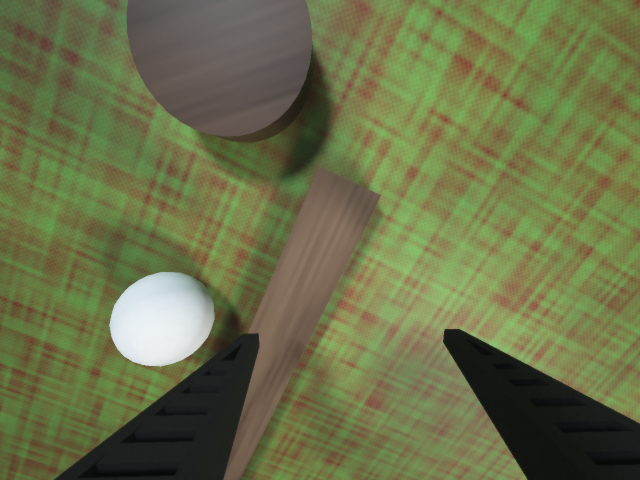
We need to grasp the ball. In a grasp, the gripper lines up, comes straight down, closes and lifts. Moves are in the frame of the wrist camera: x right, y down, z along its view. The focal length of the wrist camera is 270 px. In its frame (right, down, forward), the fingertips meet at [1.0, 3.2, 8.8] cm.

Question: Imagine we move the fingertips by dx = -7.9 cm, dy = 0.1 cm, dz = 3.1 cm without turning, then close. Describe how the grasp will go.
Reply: It's held firmly, and lifts cleanly.
